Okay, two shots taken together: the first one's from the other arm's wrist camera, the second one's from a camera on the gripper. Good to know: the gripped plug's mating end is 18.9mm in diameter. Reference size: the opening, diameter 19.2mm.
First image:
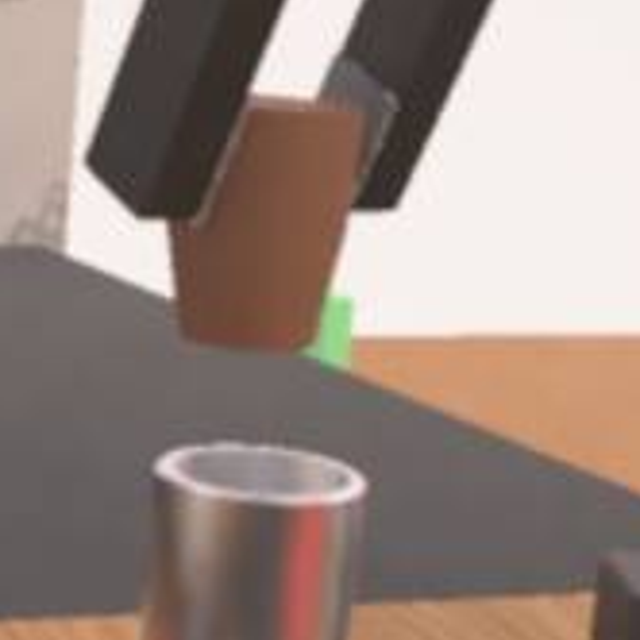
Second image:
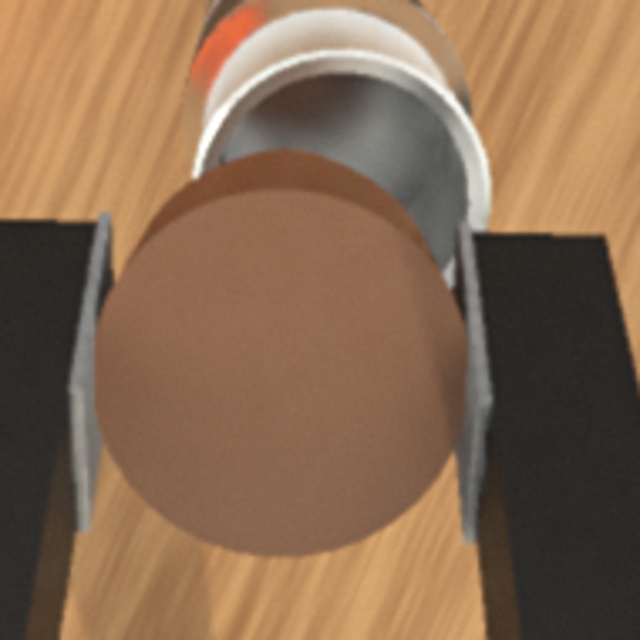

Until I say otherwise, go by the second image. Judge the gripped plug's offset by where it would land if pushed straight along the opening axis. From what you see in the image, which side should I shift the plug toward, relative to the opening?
The right
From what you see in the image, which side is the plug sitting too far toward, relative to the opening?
The left
